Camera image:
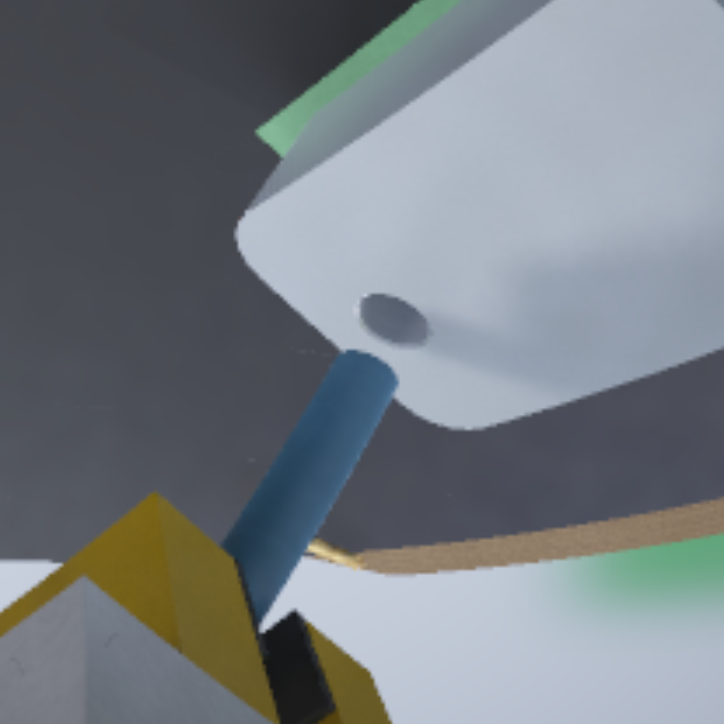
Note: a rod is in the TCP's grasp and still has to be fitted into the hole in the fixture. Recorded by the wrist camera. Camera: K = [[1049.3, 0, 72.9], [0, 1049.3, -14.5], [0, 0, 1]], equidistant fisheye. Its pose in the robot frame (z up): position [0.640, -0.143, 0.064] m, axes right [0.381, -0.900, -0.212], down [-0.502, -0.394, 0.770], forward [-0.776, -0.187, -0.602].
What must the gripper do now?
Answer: It's lined up and straight, so slide it straight in.
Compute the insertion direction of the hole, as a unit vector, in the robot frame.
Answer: [0.00, -0.41, -0.91]
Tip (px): (366, 372)
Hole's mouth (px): (392, 322)
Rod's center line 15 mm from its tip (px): (300, 488)
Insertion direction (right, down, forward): [0.56, -0.54, 0.63]
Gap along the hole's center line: 0.0072 m
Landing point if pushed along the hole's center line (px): (394, 321)
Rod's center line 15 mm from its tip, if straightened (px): (300, 487)
